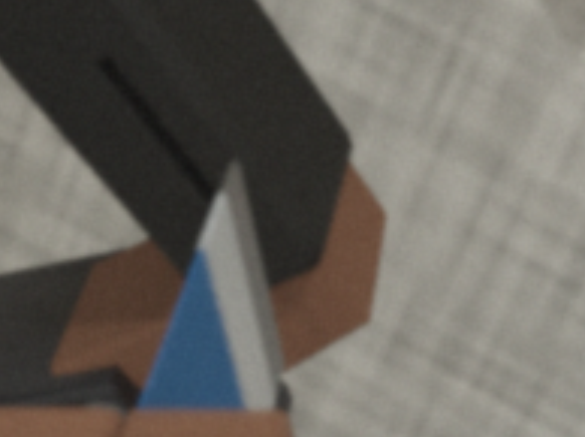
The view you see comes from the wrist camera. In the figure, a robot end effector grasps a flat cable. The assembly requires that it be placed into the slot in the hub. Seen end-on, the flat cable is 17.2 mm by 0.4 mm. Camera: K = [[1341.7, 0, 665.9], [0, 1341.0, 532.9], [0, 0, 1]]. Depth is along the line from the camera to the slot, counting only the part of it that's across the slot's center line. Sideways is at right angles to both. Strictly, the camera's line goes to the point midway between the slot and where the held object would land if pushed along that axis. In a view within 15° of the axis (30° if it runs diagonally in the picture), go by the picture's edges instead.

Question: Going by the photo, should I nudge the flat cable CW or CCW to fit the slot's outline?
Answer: Nudge it 26° CCW.
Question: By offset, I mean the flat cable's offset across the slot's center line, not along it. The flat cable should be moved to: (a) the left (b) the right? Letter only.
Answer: a
